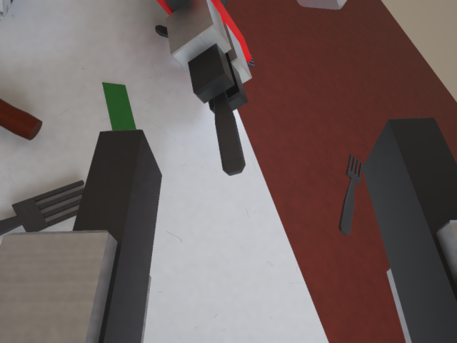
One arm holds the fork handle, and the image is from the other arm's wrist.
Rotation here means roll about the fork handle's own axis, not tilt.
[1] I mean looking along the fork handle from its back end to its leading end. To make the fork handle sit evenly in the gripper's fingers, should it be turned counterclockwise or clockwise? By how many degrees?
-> 17° clockwise
